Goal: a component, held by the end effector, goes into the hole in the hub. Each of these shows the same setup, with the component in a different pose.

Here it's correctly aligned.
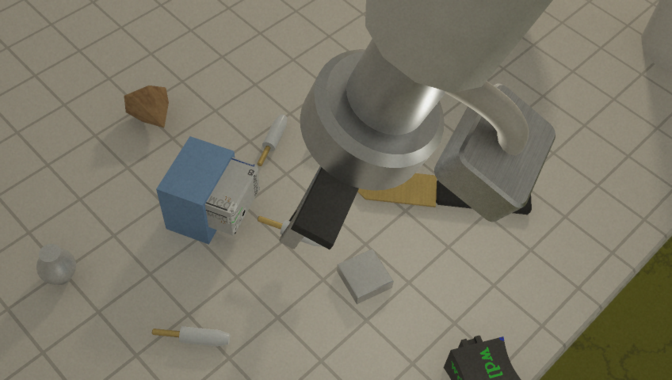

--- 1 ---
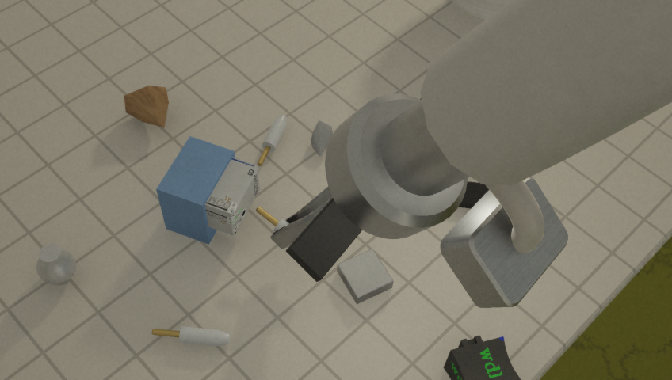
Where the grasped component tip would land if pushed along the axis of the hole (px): [245, 204]
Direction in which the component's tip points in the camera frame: [-0.79, -0.60, 0.14]
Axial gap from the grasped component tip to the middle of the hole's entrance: 8.2 mm

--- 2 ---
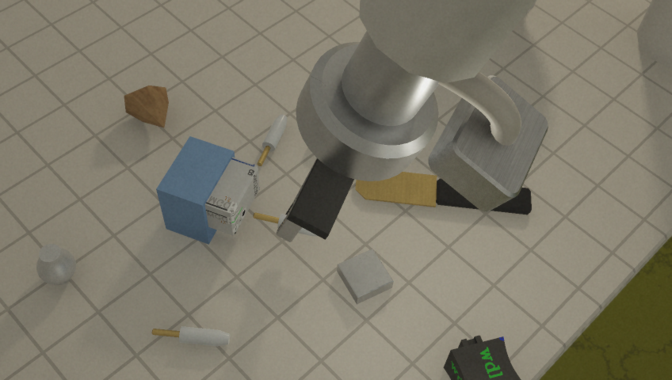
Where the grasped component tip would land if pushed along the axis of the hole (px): [244, 212]
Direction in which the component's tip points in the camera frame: [-0.97, -0.22, 0.10]
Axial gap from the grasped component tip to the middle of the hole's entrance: 6.3 mm

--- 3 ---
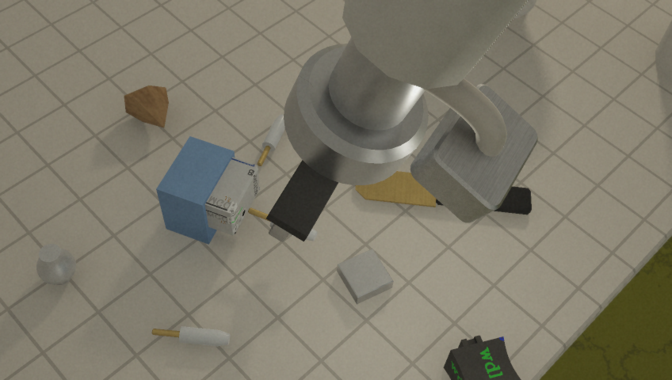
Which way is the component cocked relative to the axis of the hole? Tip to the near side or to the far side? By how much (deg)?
2 degrees to the far side
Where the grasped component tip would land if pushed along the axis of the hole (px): [245, 208]
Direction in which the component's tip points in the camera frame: [-0.91, -0.35, 0.20]
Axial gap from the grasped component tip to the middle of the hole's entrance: 2.7 mm

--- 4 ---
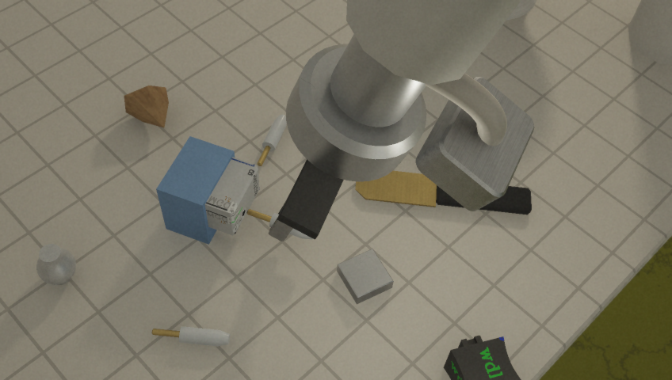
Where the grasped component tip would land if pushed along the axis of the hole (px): [247, 211]
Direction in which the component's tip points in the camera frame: [-0.93, -0.32, 0.17]
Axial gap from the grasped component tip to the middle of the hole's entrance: 0.2 mm

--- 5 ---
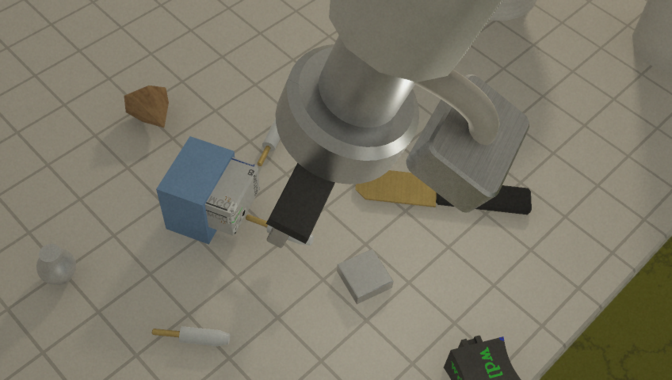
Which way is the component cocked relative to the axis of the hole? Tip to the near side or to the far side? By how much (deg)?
7 degrees to the far side
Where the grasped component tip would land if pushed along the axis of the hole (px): [243, 215]
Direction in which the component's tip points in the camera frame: [-0.91, -0.31, 0.28]
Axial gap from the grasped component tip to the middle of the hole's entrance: 2.0 mm
